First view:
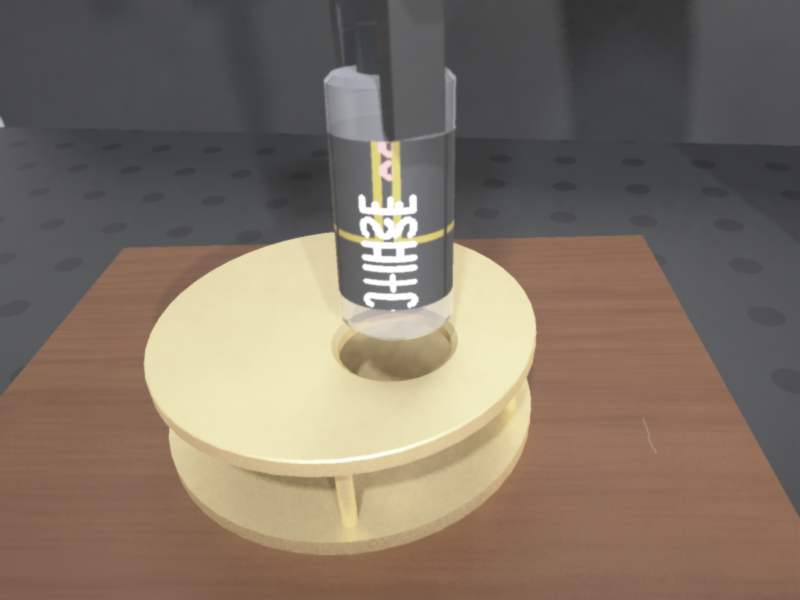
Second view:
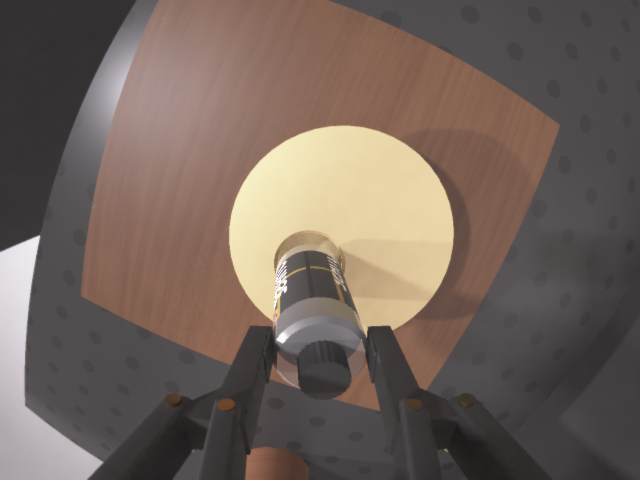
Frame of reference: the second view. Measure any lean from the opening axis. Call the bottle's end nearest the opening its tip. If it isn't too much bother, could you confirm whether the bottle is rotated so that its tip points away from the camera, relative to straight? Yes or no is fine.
No
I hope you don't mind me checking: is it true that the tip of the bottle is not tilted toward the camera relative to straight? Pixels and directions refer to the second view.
No
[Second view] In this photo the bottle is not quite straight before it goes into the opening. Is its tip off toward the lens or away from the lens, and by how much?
Toward the lens, 3°
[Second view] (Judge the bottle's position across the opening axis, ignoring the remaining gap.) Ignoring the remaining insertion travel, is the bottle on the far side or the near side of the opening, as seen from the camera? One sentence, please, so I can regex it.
It is on the far side.
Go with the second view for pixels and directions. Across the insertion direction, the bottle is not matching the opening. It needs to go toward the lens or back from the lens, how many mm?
Toward the lens, 1.3 mm.
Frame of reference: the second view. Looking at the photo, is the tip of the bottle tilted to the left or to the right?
To the left.
